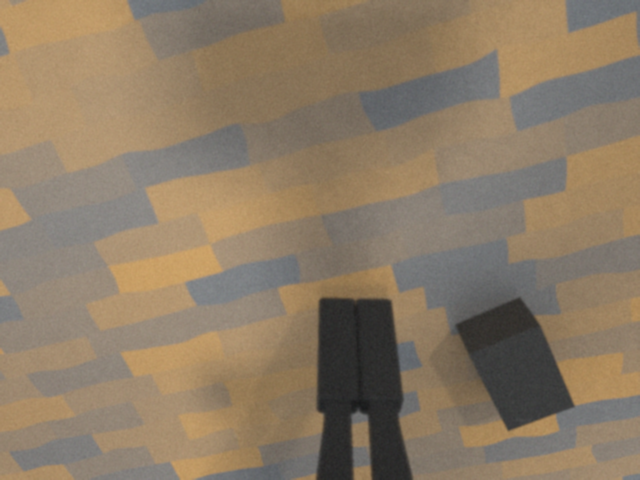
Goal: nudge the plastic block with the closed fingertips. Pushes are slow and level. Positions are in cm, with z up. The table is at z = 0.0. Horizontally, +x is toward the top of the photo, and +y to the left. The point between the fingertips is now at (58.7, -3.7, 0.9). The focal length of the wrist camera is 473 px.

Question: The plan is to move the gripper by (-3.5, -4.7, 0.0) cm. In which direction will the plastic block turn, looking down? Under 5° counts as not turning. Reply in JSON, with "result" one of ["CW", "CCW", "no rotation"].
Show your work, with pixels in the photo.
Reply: The push goes from (354, 306) to (503, 406).
In the photo, it goes mostly right.
The center of mass is at (514, 364).
The push's line passes below the center of mass.
Pushing right, below the center of mass, turns it counterclockwise.
Answer: {"result": "CCW"}

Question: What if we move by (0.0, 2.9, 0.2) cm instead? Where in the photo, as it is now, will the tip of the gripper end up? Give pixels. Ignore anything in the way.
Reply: (248, 310)
